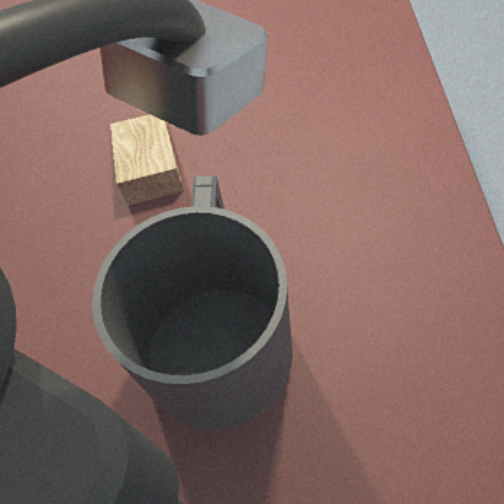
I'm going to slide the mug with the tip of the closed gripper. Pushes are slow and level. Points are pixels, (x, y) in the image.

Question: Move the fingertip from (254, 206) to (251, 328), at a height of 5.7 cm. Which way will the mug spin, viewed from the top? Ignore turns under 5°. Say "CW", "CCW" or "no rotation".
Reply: CW
